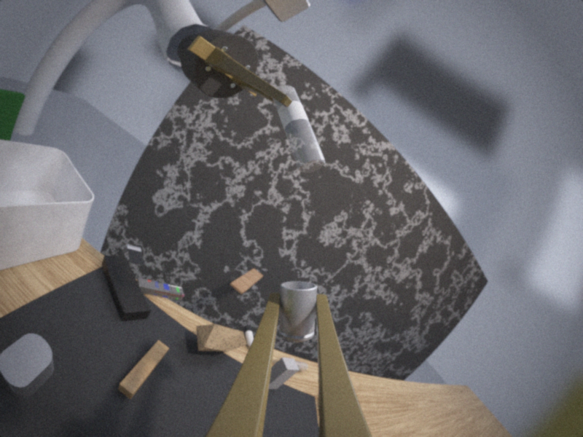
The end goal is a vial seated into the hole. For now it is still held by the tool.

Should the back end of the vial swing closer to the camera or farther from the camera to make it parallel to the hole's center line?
closer

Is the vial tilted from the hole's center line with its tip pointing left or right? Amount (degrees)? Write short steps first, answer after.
Tip at (312, 167)
30 mm back along its center line: (296, 126)
If it were straight, that would be at (313, 121)
The difference has a component of 16.3 px left
At about 1.61 px/mm, that's 16.3 / 1.61 = 10.1 mm
Its back end leans asin(10.1 / 30) = 20° that way, so its tip points right
=> right, 20 degrees
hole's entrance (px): (298, 285)
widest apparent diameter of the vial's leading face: 25 px
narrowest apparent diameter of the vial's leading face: 9 px
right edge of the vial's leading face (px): (324, 164)
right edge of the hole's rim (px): (314, 285)
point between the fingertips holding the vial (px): (296, 110)
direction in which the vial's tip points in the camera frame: [0.30, 0.94, -0.17]
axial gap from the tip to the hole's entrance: 68.5 mm
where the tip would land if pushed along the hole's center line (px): (308, 286)
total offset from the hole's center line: 5.9 mm
